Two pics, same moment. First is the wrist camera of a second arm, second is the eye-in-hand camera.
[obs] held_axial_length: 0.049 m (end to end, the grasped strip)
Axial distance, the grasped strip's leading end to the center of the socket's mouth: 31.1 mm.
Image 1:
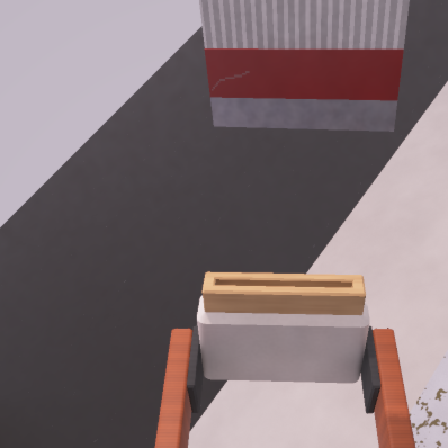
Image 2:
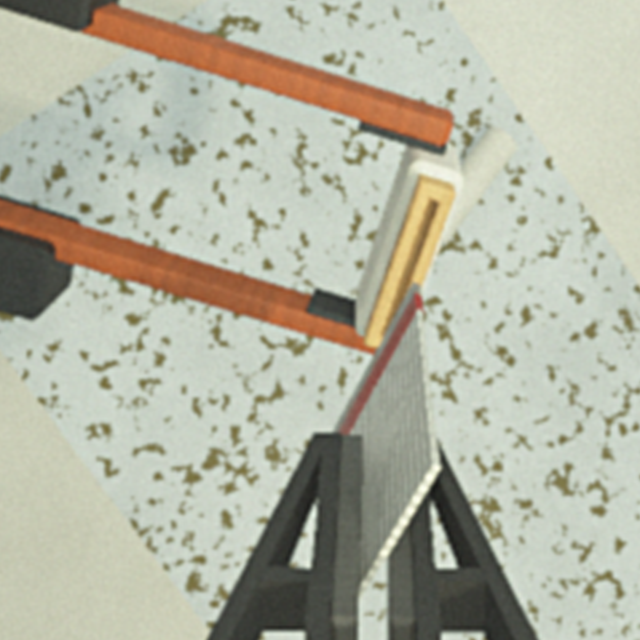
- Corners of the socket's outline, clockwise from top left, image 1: (215, 278), (352, 280), (353, 286), (214, 284)
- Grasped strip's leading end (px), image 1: (301, 127)
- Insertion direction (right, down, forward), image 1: [0.01, 0.70, 0.71]
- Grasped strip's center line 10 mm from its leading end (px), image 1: (301, 47)
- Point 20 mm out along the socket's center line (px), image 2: (412, 324)
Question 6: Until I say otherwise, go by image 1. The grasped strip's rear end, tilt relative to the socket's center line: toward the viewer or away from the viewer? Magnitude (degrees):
1° toward
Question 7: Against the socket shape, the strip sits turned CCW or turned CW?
CW
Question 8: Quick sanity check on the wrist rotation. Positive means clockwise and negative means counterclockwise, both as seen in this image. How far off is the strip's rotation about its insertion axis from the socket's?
9°
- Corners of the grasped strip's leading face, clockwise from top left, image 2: (413, 281), (421, 285), (339, 433), (332, 429)
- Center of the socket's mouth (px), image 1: (283, 282)
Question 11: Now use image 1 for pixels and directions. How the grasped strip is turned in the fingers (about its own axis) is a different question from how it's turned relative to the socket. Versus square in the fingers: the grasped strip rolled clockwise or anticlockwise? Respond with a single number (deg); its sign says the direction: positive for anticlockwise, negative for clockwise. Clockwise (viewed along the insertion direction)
-26
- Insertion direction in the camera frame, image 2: [0.00, -0.47, 0.88]
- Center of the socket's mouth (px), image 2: (408, 271)
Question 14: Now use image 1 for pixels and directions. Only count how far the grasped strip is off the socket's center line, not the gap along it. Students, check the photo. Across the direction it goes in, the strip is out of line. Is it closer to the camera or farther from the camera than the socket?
Closer
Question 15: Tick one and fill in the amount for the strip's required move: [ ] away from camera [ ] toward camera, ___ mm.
Away from camera, 5 mm
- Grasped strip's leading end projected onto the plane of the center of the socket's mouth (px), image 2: (375, 272)
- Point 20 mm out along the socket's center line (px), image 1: (286, 182)
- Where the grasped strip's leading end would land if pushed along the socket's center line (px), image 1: (293, 300)
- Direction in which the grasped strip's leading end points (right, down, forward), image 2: [-0.01, -0.42, 0.91]
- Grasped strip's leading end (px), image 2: (375, 359)
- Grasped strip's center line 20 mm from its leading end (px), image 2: (375, 427)
